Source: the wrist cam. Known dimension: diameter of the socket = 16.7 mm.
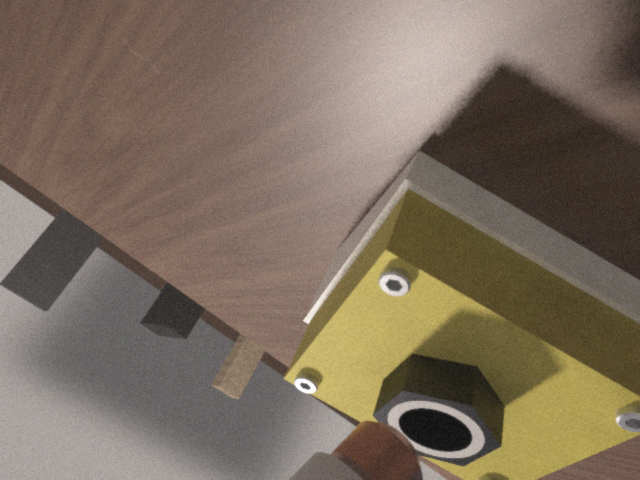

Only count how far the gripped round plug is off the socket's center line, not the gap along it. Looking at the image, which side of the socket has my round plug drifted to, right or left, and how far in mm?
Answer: Left, 7.2 mm
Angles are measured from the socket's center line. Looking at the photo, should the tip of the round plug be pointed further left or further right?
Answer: It should be pointed further left.
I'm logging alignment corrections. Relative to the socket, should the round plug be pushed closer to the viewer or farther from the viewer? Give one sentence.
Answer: It should be pushed farther from the viewer.
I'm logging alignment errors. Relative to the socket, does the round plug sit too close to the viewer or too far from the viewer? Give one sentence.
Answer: It sits too close to the viewer.
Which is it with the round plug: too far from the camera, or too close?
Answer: Too close to the camera, 10.1 mm.
